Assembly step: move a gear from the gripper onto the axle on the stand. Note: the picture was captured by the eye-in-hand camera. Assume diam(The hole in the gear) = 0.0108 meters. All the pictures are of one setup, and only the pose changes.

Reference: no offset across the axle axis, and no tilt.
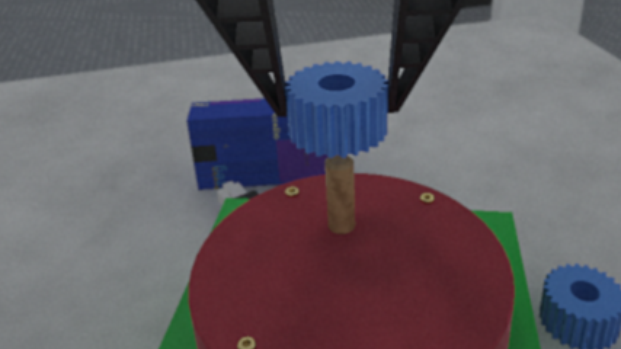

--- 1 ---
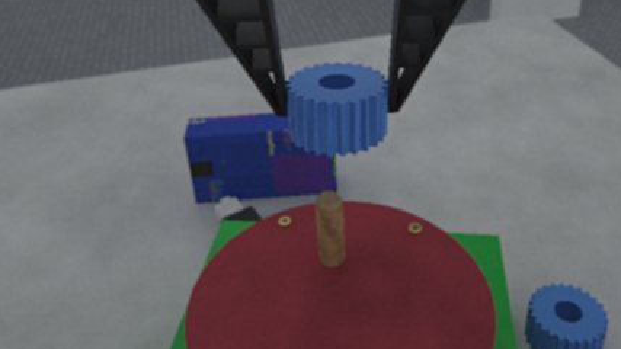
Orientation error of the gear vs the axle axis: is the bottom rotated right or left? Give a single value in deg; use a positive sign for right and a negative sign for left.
-1.4
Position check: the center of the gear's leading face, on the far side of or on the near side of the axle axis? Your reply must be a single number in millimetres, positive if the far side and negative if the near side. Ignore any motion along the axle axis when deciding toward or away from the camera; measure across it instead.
0.4
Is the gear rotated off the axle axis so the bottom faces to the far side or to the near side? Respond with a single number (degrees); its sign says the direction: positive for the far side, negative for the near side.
-4.4
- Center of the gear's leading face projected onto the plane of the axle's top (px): [340, 196]

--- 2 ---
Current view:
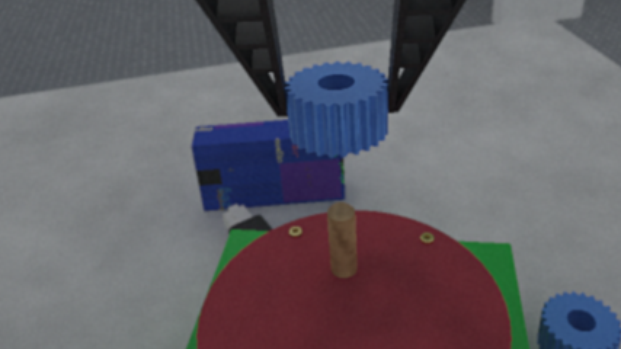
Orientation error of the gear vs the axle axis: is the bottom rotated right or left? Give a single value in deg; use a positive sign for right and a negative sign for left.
0.2
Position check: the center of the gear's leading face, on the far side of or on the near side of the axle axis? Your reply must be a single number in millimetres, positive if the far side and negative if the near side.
3.6
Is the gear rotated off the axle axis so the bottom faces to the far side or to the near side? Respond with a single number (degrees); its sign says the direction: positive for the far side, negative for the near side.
-3.0
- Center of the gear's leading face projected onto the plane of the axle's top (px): [342, 201]

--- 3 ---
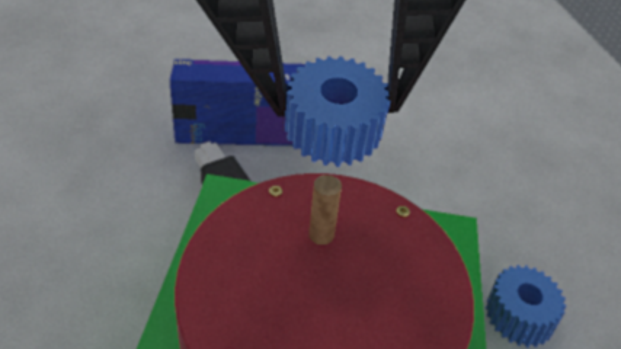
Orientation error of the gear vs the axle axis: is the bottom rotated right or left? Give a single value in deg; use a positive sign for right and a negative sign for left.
-0.7
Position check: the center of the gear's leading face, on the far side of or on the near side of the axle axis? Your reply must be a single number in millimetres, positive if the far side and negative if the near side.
2.4
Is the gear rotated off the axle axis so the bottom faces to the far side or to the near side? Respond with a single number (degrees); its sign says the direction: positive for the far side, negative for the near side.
7.6
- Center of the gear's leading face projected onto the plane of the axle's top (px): [327, 176]

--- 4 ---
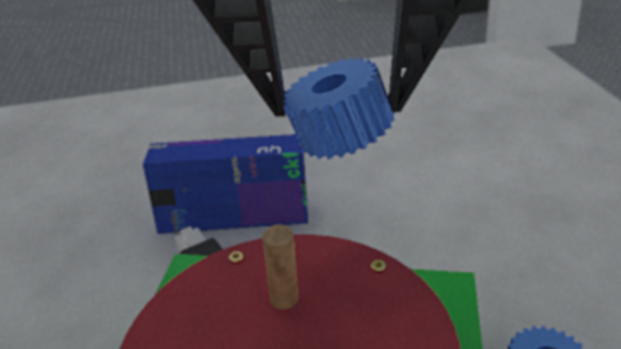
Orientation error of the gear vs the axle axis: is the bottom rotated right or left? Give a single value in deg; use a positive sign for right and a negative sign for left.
17.9
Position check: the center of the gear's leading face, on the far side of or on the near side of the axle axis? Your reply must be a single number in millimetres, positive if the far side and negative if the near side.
19.1
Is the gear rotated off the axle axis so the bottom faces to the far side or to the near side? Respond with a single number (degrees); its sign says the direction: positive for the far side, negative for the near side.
-2.3
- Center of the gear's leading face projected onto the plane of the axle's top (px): [349, 187]

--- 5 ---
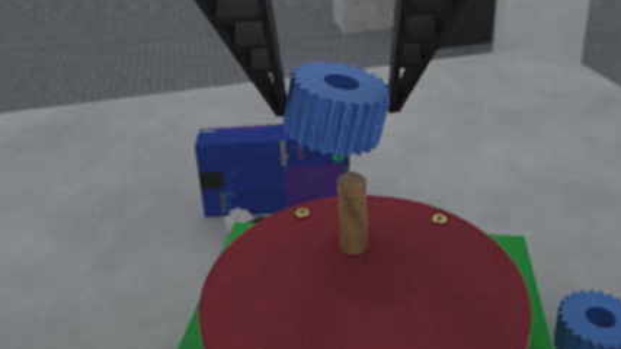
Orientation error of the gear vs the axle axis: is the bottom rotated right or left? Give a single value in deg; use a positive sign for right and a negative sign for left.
-12.6
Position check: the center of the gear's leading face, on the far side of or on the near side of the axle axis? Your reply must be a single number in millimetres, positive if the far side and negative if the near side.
2.1
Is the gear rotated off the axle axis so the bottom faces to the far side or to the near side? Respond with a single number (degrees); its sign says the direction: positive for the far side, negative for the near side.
0.2
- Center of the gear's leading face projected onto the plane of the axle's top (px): [333, 174]

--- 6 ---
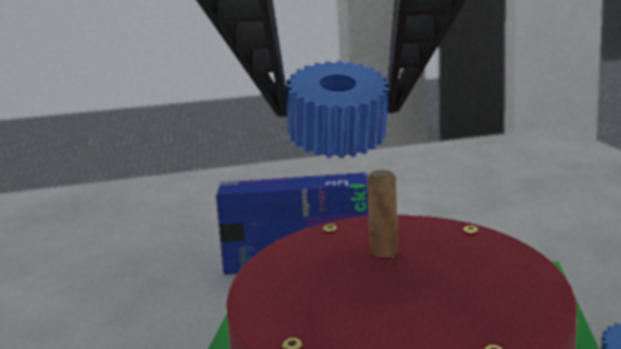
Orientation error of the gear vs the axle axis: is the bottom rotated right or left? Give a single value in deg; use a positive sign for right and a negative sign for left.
-4.4
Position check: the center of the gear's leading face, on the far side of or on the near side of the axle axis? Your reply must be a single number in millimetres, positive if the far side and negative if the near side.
-0.8
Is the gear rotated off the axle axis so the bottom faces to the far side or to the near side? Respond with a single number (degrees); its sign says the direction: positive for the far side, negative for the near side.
16.5
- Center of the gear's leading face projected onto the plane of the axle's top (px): [338, 175]

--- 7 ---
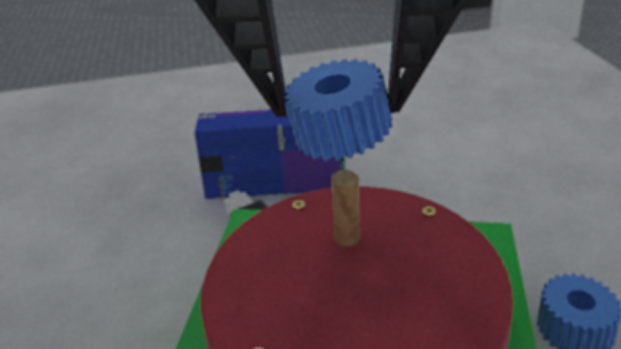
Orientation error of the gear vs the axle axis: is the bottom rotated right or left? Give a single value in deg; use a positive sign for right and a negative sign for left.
10.6
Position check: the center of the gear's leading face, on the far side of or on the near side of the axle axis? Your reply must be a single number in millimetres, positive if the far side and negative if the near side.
-4.1
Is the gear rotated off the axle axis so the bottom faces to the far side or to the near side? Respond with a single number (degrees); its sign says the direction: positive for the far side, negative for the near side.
2.8
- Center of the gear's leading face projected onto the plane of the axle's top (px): [345, 182]
